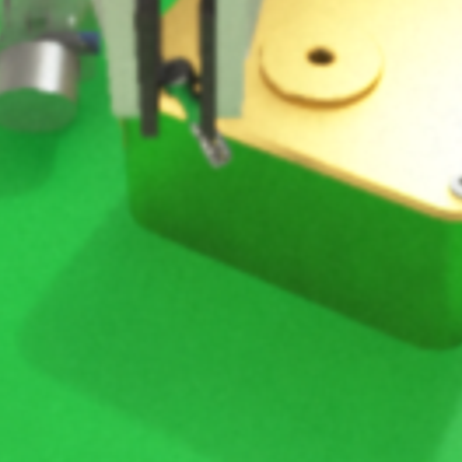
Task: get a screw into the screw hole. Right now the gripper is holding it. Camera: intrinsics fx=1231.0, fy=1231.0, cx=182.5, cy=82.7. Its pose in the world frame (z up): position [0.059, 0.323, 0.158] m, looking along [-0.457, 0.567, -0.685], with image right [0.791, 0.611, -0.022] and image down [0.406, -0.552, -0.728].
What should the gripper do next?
Swing the screw's top 19 degrees to the right and 6 degrees away from the viewer, pivoting on its bottom. Move the screw 13 mm to the right and 31 mm away from the viewer. Then guide it straight in.
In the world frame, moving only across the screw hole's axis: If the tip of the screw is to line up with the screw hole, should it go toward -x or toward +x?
-x
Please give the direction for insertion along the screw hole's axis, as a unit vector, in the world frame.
[0.00, 0.00, -1.00]
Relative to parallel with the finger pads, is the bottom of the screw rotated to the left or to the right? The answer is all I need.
right
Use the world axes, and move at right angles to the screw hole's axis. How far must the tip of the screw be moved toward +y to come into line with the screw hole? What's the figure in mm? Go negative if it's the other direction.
33
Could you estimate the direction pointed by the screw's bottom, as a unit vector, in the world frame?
[0.22, 0.25, -0.94]
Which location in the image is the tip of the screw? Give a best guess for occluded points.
(220, 157)
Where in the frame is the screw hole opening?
(321, 56)
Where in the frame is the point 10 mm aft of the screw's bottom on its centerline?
(194, 108)
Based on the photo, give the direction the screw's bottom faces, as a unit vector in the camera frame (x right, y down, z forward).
[0.35, 0.64, 0.69]
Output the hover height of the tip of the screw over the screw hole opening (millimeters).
10
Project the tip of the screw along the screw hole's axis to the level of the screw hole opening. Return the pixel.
(220, 206)
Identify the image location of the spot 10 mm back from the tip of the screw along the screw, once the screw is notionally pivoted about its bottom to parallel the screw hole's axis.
(220, 100)
